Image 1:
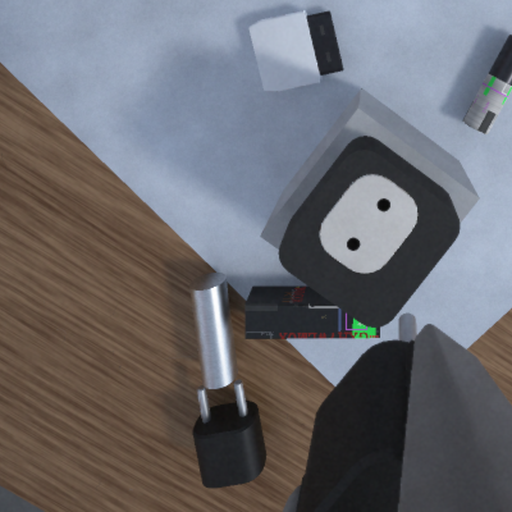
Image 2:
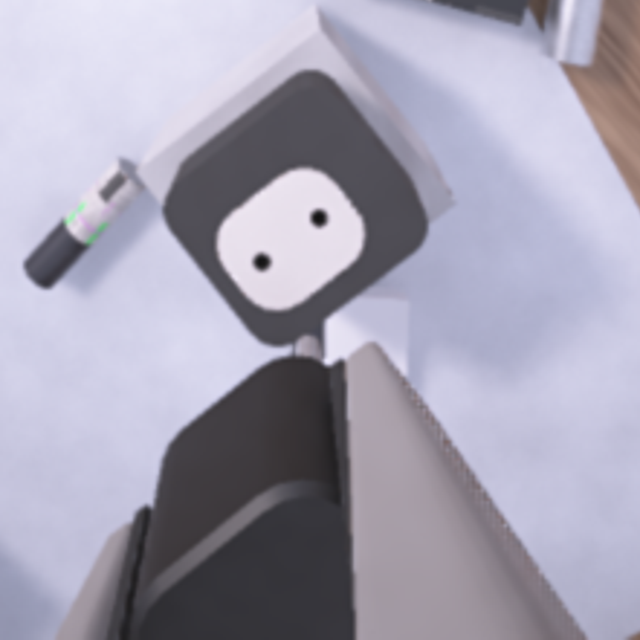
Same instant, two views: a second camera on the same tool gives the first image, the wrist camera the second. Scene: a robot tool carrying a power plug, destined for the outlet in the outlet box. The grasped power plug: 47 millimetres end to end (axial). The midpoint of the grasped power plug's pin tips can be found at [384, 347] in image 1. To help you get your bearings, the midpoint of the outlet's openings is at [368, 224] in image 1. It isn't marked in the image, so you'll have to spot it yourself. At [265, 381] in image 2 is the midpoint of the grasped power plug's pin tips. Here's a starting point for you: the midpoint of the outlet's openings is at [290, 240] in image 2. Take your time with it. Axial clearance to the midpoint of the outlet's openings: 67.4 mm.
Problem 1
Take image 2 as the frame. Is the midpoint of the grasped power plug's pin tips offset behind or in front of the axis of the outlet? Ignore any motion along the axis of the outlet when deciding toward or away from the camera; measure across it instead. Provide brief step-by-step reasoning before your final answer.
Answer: Image 2: leading end at [265, 381], outlet at [290, 240]
Image 1: leading end at [384, 347], outlet at [368, 224]
Let g be the gap along the axis, d the offset away from image 2's camera, and s the offset to the right in image 2
s ≈ -3.9 mm
In image 2 it looks 22.9 mm out along the axis: 0.4 g + 0.91 d + 0.02 s = 22.9
In image 1 it looks 29.4 mm out along the axis: 0.39 g - 0.9 d + 0.22 s = 29.4
Solving: g = 67.4 mm, d = -4.4 mm
=> In front
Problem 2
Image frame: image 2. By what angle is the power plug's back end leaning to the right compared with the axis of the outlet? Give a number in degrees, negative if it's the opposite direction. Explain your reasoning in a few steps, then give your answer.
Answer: Leading end at [265, 381]
30 mm back along its center line: [266, 509]
If it were straight, that would be at [255, 517]
The difference has a component of 10.3 px to the right
At about 7.35 px/mm, that's 10.3 / 7.35 = 1.4 mm
Its back end leans asin(1.4 / 30) = 3° that way, so its leading end points to the left
=> 3
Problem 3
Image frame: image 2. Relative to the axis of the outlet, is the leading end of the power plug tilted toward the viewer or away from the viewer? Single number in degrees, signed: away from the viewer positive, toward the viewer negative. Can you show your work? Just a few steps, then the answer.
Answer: Leading end at [265, 381]
30 mm back along its center line: [266, 509]
If it were straight, that would be at [255, 517]
The difference has a component of 8.3 px toward the viewer
At about 7.2 px/mm, that's 8.3 / 7.2 = 1.2 mm
Its back end leans asin(1.2 / 30) = 2° that way, so its leading end points away from the viewer
=> 2
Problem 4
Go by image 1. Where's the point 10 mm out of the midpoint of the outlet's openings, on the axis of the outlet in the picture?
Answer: [368, 236]
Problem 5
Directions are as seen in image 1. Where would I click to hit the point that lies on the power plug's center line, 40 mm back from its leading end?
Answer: [379, 499]
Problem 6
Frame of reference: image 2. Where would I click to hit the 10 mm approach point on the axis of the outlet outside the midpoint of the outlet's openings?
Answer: [290, 257]
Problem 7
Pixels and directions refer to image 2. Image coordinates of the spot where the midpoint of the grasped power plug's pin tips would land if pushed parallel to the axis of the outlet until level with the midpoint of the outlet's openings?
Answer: [276, 221]
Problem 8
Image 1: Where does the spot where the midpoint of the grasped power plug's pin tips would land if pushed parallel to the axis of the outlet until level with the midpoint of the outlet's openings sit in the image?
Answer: [381, 234]
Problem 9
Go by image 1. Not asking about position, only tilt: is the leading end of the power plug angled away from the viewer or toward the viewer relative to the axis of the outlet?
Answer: Toward
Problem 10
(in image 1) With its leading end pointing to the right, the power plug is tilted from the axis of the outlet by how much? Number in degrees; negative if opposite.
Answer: 2
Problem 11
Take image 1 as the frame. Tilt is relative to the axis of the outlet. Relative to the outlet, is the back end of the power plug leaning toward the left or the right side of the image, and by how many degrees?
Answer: Toward the left side, 2 degrees
